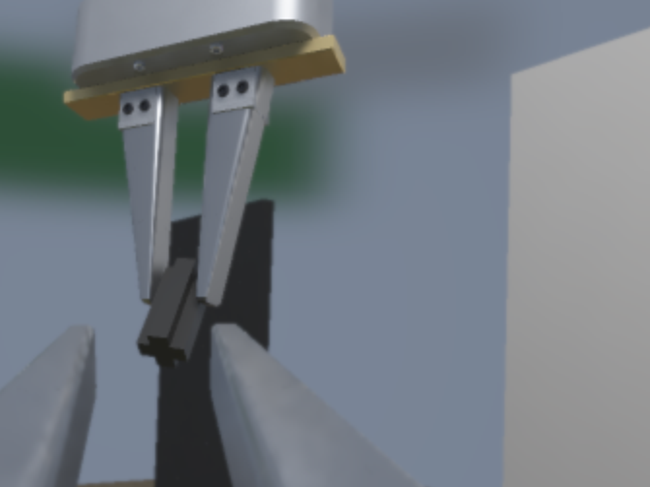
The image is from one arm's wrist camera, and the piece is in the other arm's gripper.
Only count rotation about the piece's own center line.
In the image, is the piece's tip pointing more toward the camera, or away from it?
Toward
